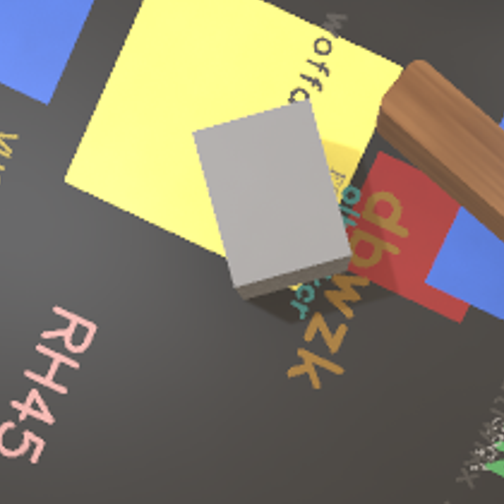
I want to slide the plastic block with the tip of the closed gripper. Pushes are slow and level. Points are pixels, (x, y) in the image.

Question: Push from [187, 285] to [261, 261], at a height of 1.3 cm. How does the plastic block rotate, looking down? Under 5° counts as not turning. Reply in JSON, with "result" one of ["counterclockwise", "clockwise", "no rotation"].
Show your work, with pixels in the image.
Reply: In the image, it goes mostly right.
The center of mass is at [274, 206]. Projected to the push's height, it's at [275, 210].
The push's line passes below the center of mass.
Pushing right, below the center of mass, turns it counterclockwise.
Answer: {"result": "counterclockwise"}
